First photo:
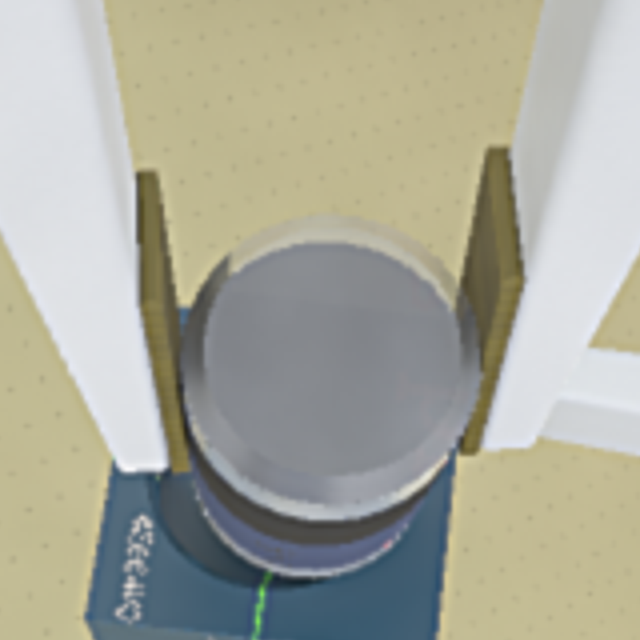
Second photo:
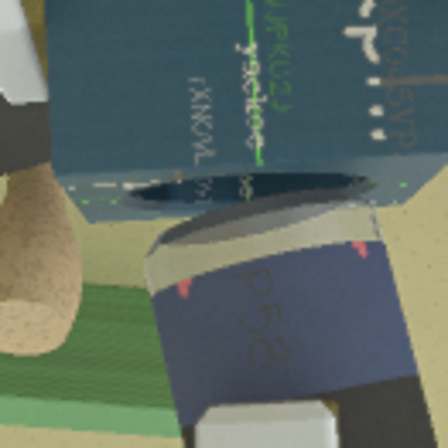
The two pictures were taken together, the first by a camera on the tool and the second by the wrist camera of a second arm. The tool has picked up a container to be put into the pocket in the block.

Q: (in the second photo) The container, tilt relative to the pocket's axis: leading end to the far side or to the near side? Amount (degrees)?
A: 3.3° to the far side
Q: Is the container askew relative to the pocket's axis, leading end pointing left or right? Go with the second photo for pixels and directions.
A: left
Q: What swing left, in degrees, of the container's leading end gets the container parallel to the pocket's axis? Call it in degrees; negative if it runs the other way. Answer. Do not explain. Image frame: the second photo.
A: -9.7
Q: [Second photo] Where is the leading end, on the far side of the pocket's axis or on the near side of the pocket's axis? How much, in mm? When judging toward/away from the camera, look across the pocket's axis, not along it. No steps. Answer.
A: 4 mm to the near side
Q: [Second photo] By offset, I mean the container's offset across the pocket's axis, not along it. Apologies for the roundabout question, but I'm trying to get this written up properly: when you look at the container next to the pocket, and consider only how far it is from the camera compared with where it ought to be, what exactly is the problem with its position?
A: It's too close to the camera
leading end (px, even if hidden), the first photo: (308, 465)
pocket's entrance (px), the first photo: (273, 469)
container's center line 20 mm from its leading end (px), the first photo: (318, 416)
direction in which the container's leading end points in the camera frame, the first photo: [0.02, 0.15, 0.99]
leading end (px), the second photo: (254, 218)
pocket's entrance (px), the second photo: (246, 194)
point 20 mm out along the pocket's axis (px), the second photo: (258, 375)
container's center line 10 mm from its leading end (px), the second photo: (276, 308)
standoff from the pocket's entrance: 3 mm
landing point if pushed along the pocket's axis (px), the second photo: (252, 188)
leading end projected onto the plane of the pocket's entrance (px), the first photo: (308, 477)
